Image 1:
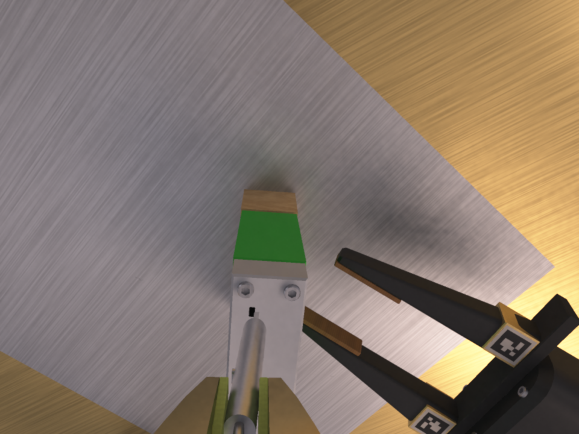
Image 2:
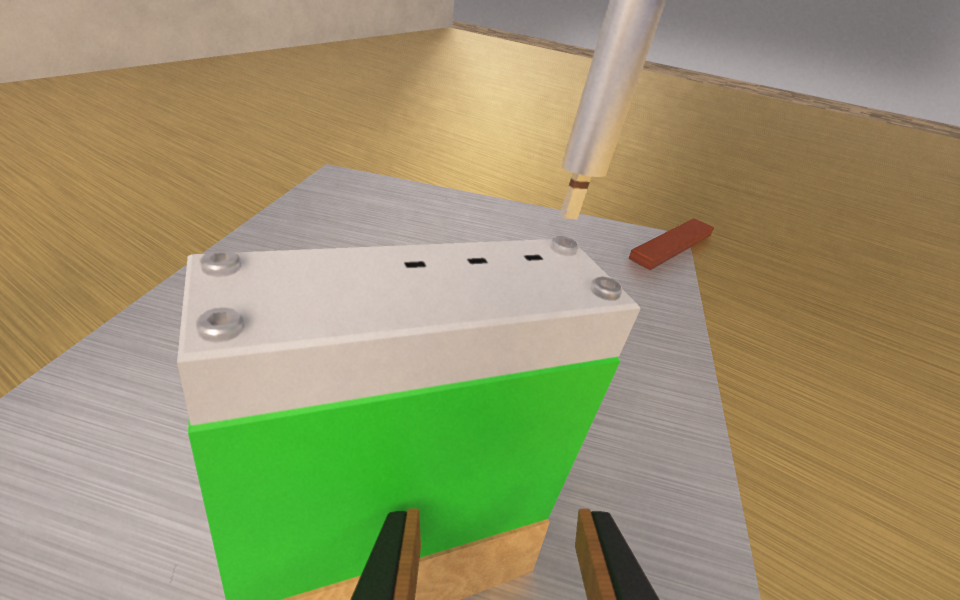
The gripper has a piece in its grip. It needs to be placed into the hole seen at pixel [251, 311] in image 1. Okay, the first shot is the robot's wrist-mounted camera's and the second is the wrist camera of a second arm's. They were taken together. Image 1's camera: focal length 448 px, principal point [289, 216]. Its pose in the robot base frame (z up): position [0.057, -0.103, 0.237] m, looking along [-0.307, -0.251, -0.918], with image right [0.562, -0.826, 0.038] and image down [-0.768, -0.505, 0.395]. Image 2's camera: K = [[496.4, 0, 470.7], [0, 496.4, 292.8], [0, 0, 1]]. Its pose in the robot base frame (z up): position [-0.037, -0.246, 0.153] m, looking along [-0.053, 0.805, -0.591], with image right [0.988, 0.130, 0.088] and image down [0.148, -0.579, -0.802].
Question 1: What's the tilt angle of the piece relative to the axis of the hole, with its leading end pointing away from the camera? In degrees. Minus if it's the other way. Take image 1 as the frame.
+3

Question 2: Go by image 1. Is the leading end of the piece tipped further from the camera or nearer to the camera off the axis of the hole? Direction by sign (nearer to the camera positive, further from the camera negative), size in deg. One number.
-3

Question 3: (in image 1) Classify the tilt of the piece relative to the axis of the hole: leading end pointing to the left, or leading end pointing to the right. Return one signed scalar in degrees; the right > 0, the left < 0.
+3

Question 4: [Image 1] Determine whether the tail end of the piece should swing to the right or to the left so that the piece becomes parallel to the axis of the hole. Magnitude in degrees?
Right, 3°

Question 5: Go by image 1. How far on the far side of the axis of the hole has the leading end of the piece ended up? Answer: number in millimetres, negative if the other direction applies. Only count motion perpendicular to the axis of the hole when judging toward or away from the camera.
-4

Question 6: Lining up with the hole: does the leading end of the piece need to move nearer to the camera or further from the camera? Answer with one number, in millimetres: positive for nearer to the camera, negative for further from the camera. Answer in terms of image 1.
-4

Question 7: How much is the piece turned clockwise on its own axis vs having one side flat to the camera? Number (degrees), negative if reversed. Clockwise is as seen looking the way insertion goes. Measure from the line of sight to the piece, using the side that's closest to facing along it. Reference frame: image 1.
-6

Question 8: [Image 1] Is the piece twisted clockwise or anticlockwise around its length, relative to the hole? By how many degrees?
Anticlockwise, 2°

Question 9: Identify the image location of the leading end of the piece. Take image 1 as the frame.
[256, 316]

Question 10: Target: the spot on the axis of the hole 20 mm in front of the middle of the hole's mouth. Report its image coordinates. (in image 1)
[249, 342]

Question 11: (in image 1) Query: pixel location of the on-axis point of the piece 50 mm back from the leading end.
[241, 414]

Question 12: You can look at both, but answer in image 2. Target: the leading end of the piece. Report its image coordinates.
[568, 217]

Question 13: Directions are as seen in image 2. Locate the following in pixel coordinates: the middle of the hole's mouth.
[533, 257]

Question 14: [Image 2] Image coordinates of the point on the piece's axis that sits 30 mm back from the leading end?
[617, 62]

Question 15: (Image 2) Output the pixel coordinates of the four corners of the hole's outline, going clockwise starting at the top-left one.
[523, 255], [539, 254], [543, 259], [527, 260]

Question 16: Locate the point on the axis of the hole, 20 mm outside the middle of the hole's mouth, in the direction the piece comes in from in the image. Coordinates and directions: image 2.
[557, 171]

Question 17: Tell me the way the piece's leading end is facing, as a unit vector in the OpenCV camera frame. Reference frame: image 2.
[-0.20, 0.84, 0.50]

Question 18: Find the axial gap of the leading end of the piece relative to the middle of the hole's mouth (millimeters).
11 mm

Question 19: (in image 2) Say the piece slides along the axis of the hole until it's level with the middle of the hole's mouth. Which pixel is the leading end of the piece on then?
[554, 260]

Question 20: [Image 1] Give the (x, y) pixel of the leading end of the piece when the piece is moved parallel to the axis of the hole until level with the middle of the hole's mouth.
[257, 301]
